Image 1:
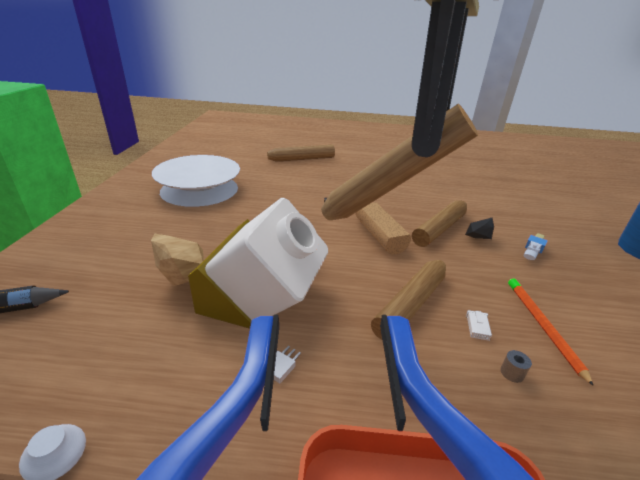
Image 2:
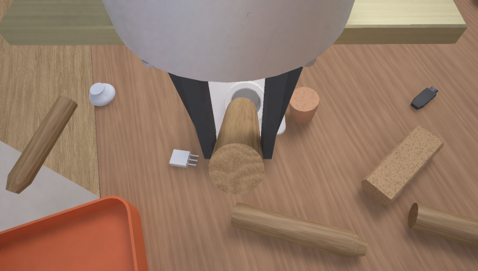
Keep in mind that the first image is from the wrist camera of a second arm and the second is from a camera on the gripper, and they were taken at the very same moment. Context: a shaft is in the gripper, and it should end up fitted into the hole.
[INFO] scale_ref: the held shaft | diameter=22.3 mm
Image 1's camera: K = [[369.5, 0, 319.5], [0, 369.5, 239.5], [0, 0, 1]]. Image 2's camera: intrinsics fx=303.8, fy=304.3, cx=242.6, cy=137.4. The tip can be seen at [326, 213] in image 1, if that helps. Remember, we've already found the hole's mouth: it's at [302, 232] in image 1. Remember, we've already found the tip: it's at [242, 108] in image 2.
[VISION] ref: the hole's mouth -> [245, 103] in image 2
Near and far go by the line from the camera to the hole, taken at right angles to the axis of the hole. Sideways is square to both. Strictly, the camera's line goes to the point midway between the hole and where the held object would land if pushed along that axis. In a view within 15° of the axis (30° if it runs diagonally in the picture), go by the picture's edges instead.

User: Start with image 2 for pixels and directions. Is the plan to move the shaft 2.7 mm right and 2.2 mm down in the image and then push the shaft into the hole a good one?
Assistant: Yes. It's already straight, so go ahead.
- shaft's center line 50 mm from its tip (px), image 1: [380, 177]
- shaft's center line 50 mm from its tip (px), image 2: [240, 126]
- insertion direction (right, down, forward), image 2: [0.02, -0.30, 0.95]
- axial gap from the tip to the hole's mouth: 29.8 mm
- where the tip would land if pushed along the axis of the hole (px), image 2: [242, 101]
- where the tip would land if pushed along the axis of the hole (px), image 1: [299, 231]
